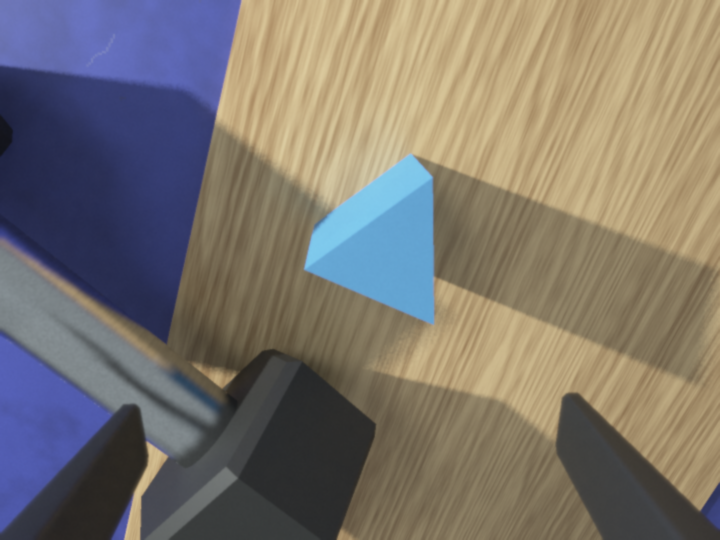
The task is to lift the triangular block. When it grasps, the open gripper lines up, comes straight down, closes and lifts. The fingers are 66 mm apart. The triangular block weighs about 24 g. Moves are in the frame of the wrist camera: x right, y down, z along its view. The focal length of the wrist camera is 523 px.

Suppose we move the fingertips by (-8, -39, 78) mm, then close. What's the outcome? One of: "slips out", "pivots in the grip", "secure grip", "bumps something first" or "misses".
secure grip

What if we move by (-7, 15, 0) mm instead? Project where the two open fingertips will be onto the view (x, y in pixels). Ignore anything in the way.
(102, 529) and (517, 517)

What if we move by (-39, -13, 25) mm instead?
(6, 332) and (326, 325)
